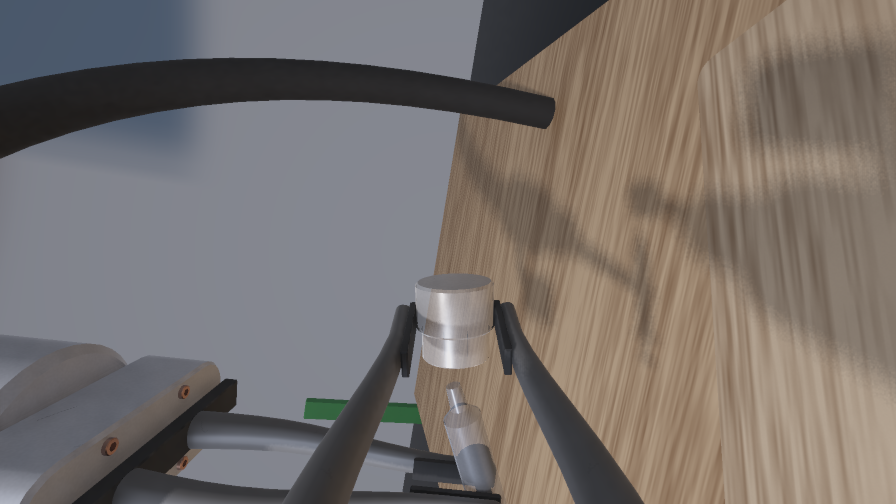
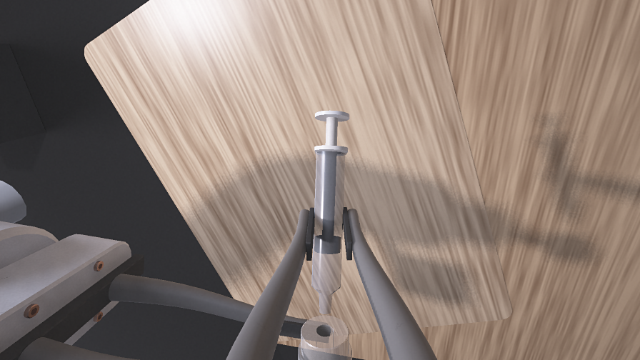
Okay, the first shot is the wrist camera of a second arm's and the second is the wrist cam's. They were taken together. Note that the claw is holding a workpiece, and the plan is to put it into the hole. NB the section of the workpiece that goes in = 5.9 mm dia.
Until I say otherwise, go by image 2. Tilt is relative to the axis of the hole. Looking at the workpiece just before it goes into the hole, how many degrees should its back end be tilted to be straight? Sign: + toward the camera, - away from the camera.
+13.7°

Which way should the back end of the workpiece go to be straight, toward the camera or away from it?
Toward the camera, by 13.7°.

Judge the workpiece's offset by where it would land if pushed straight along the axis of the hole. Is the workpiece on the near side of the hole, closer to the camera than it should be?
Yes

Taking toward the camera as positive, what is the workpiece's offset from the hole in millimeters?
1.3 mm
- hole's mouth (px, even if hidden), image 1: (456, 355)
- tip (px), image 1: (452, 385)
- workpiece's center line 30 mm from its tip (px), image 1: (476, 465)
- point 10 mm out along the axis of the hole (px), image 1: (457, 384)
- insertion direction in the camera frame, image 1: [-0.03, -0.99, -0.15]
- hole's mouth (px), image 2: (324, 330)
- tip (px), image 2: (325, 311)
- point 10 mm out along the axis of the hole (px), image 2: (325, 310)
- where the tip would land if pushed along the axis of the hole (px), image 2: (325, 332)
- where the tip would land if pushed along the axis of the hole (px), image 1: (452, 355)

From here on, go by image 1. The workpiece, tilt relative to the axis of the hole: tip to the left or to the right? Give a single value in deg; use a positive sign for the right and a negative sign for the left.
-13.7

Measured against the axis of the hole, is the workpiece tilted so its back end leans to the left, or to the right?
right
